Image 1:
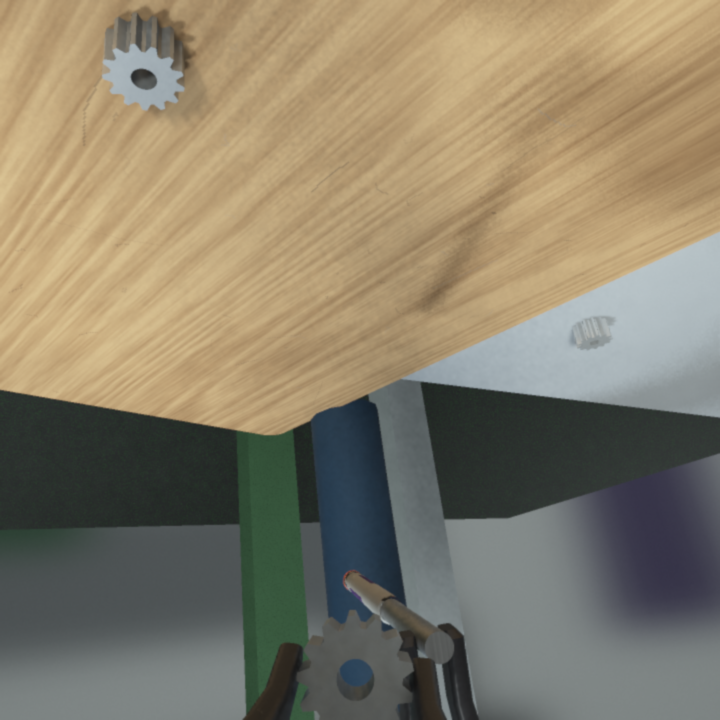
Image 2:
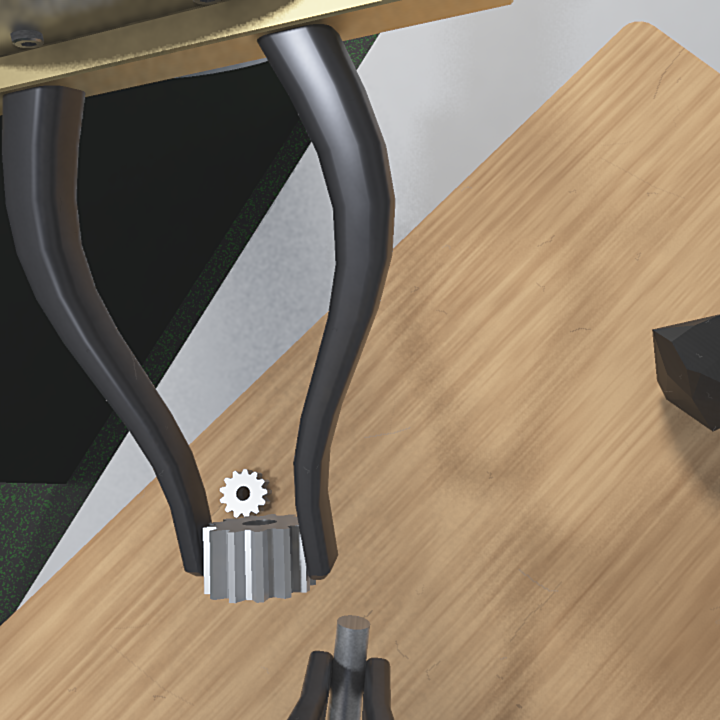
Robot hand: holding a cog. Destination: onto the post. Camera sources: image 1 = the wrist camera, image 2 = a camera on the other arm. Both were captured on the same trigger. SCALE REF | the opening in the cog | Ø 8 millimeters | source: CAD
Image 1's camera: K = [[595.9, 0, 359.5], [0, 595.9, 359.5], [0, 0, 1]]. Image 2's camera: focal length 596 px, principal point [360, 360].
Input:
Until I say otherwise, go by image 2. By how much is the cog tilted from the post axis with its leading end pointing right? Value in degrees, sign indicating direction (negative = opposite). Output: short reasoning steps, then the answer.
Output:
Leading end at [261, 586]
10 mm back along its center line: [260, 541]
If it were straight, that would be at [265, 542]
The difference has a component of 6.3 px left
At about 4.43 px/mm, that's 6.3 / 4.43 = 1.4 mm
Its back end leans asin(1.4 / 10) = 8° that way, so its leading end points right
=> 8
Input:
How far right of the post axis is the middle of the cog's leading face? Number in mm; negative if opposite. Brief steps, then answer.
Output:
Leading end at [261, 586], post at [353, 622]
Gap along the axis ≈ 5.3 mm
Pushed straight on, it lands at [258, 610]
Its miss has a component of 95.9 px left
Scale that way ≈ 4.45 px/mm
Offset = 95.9 / 4.45 = 21.6 mm
=> -21.6
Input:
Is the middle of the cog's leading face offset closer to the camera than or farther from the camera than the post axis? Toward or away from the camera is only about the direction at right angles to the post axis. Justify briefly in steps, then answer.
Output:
Image 2: leading end at [261, 586], post at [353, 622]
Image 1: leading end at [356, 667], post at [439, 647]
Let g be the gap along the axis, d the offset away from image 2's camera, and s the offset to the right in image 2
s ≈ -21.5 mm
In image 2 it looks 5.0 mm out along the axis: 0.92 g + 0.38 d + 0.03 s = 5.0
In image 1 it looks -13.2 mm out along the axis: 0.33 g - 0.71 d + 0.62 s = -13.2
Solving: g = 5.2 mm, d = 2.2 mm
=> farther
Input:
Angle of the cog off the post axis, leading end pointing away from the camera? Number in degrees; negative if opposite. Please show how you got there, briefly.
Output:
If it were straight, the cog would be seen about 70° from end-on
It's seen about 76° from end-on
Its back end leans 76 - 70 = 6° farther from the camera, so its leading end points closer to the camera
=> -6
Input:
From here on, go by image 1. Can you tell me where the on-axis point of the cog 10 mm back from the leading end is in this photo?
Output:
[355, 675]
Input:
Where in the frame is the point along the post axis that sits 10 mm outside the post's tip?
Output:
[451, 657]
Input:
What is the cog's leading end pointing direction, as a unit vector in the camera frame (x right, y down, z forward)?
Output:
[0.01, 0.31, 0.95]
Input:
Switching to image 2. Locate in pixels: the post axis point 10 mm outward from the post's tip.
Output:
[358, 577]
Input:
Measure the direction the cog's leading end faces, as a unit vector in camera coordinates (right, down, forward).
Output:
[0.04, 0.99, -0.11]
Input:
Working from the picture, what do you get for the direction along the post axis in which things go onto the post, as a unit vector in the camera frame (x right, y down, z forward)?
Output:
[-0.10, 0.99, -0.02]
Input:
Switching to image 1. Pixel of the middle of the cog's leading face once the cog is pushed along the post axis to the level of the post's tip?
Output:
[353, 662]
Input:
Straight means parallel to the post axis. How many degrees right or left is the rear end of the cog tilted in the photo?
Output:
9° left.
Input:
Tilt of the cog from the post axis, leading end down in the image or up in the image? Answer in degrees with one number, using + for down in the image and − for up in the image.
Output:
3
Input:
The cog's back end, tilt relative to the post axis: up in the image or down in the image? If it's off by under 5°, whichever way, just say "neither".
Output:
neither
